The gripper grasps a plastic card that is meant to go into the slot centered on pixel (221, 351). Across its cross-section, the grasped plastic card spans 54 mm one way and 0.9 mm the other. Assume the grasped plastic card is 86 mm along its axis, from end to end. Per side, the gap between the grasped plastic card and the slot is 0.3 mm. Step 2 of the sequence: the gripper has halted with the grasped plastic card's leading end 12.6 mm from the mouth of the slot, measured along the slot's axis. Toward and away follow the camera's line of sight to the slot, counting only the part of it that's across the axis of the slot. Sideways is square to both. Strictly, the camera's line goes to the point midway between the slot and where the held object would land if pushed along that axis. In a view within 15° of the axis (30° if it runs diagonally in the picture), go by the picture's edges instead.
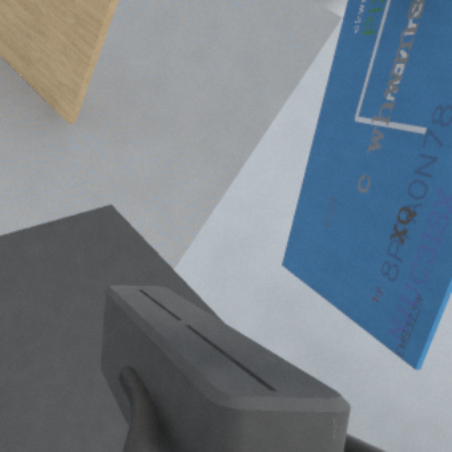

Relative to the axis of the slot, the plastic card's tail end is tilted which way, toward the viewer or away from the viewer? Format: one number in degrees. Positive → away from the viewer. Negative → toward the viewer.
-12
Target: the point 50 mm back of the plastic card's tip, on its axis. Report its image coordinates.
(412, 62)
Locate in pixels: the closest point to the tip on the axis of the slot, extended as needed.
(226, 299)
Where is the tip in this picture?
(336, 307)
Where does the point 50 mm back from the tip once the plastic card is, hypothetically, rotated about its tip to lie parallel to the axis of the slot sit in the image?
(373, 68)
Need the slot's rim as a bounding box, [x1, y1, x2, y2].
[184, 325, 275, 389]
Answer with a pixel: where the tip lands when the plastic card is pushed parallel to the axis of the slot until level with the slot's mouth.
(328, 361)
